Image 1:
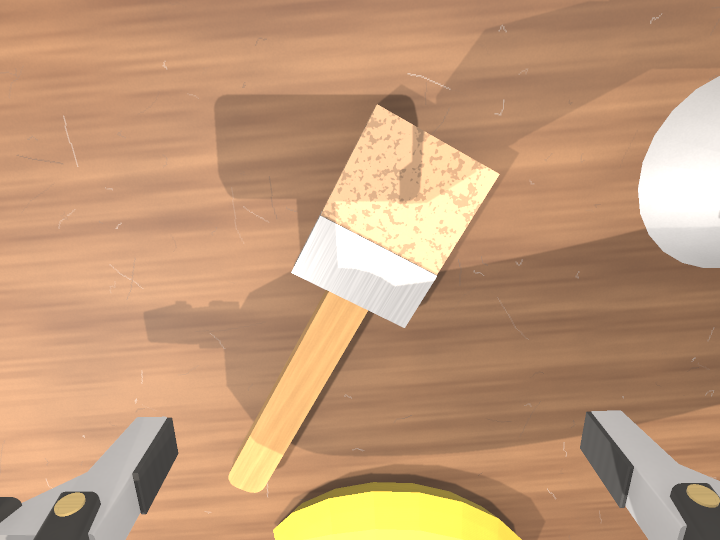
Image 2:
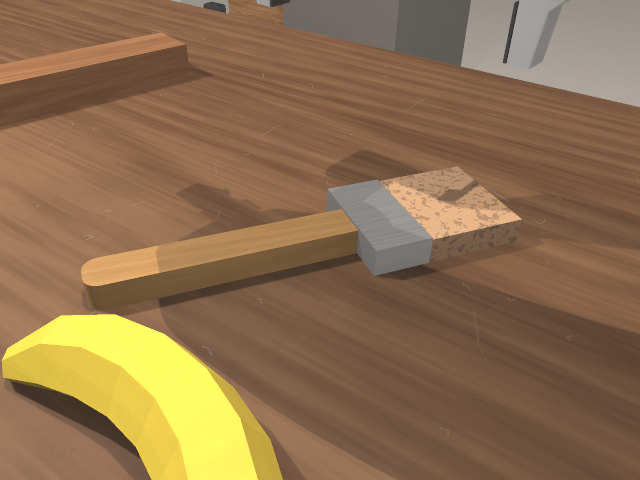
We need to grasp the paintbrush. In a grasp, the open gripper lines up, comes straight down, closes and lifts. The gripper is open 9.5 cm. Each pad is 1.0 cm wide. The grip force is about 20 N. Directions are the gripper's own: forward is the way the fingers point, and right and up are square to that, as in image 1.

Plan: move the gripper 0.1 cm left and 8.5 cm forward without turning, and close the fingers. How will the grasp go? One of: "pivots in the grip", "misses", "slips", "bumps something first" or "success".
success

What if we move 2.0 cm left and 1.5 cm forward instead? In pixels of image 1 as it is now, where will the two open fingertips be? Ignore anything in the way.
(121, 397) and (478, 392)

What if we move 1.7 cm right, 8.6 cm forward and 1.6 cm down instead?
(297, 330) and (520, 327)
